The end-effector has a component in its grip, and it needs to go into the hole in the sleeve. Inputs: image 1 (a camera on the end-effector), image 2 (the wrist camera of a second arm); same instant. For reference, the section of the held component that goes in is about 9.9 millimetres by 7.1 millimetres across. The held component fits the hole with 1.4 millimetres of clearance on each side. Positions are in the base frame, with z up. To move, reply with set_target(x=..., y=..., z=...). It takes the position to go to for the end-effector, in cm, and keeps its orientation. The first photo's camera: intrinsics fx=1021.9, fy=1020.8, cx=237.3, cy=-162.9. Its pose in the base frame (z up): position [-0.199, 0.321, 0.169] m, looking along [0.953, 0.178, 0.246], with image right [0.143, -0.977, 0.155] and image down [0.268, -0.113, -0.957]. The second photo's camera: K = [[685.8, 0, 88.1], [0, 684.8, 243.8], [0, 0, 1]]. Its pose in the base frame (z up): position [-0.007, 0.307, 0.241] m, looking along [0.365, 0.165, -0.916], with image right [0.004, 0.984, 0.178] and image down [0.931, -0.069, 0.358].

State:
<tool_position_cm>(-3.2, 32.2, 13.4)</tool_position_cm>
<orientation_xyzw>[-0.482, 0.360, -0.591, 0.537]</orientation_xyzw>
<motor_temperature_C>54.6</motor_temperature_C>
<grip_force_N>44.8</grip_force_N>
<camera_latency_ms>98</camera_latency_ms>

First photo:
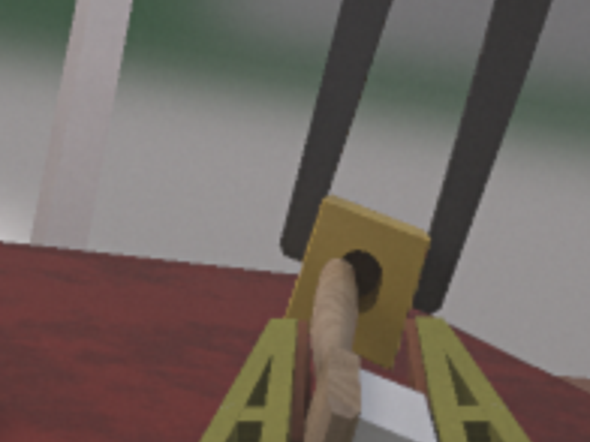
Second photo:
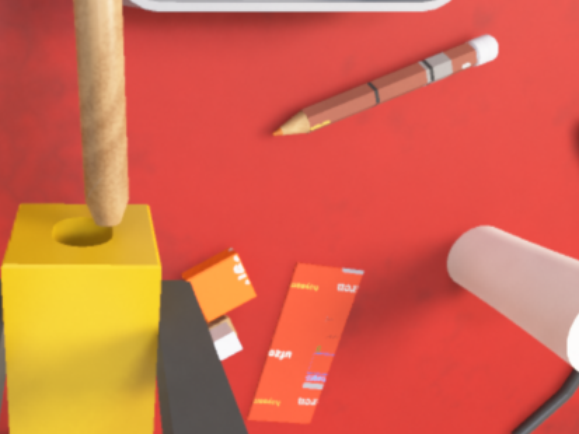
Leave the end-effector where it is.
set_target(x=-3.2, y=32.2, z=13.4)
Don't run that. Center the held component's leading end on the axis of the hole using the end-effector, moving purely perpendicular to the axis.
set_target(x=-3.2, y=31.8, z=13.4)
